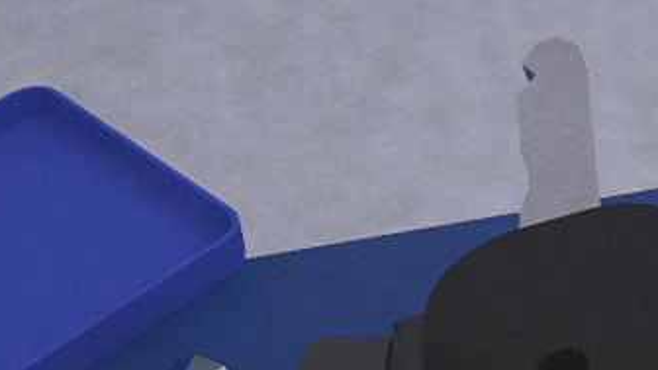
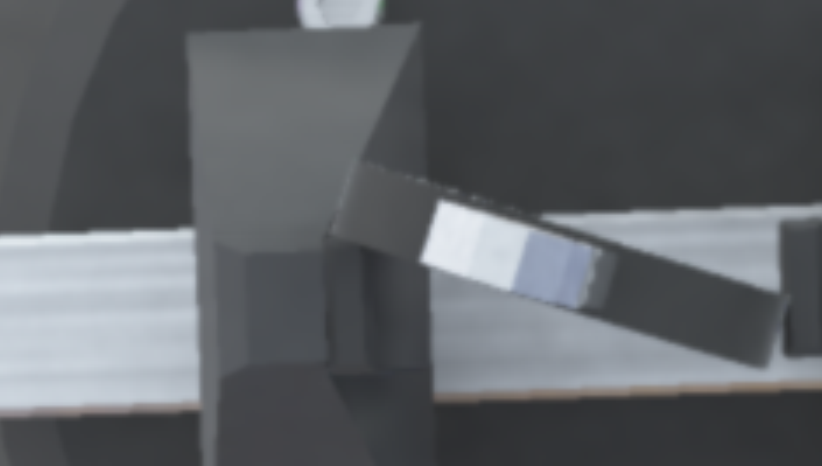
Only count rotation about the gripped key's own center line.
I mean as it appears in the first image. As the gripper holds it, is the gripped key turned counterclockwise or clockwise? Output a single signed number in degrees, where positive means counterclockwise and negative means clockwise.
20
